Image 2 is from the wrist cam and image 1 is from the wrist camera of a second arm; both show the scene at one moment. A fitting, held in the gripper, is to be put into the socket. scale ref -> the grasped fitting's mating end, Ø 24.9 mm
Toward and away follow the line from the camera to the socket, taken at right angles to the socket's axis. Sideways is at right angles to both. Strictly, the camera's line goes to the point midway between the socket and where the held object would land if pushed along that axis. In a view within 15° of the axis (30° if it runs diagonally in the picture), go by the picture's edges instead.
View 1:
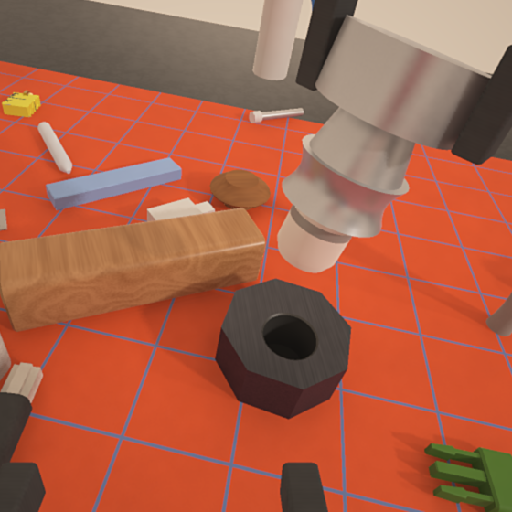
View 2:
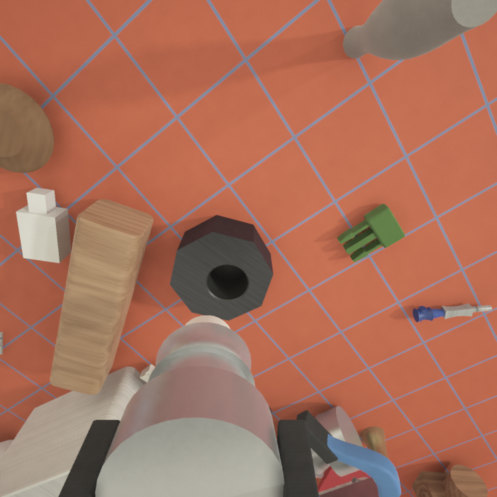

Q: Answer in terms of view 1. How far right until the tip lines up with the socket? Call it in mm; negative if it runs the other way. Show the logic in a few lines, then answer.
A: Tip at [302, 255], socket at [290, 335]
Gap along the axis ≈ 45.7 mm
Pushed straight in, it lands at [278, 325]
Its miss has a component of 14.8 px left
Scale that way ≈ 2.18 px/mm
Offset = 14.8 / 2.18 = 6.8 mm
Final answer: 6.8

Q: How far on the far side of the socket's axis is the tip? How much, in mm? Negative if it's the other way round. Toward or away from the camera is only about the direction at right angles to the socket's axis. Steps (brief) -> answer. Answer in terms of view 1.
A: View 1: tip at [302, 255], socket at [290, 335]
View 2: tip at [206, 334], socket at [227, 283]
Let g be the gap along the axis, d the offset away from view 1's camera, and s the offset to the right in view 1
s ≈ -6.8 mm
In view 1 it looks 31.2 mm out along the axis: 0.64 g + 0.77 d + 0.02 s = 31.2
In view 2 it looks 25.7 mm out along the axis: 0.55 g - 0.72 d - 0.43 s = 25.7
Solving: g = 45.3 mm, d = 3.0 mm
Final answer: 3.0

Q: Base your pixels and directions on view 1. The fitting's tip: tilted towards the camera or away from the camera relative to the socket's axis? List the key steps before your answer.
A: If it were straight, the fitting would be seen about 50° from end-on
It's seen about 60° from end-on
Its back end leans 60 - 50 = 10° away from the camera, so its tip points towards the camera
Final answer: Towards

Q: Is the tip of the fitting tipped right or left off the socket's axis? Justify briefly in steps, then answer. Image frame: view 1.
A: Tip at [302, 255]
50 mm back along its center line: [367, 141]
If it were straight, that would be at [341, 140]
The difference has a component of 24.9 px right
At about 3.16 px/mm, that's 24.9 / 3.16 = 7.9 mm
Its back end leans asin(7.9 / 50) = 9° that way, so its tip points left
Final answer: Left
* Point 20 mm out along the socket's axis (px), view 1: [300, 307]
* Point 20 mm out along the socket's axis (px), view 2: [225, 303]
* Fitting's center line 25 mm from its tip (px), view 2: [204, 365]
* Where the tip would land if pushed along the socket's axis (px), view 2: [215, 283]

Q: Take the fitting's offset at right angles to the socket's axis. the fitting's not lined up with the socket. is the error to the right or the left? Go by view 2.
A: to the left
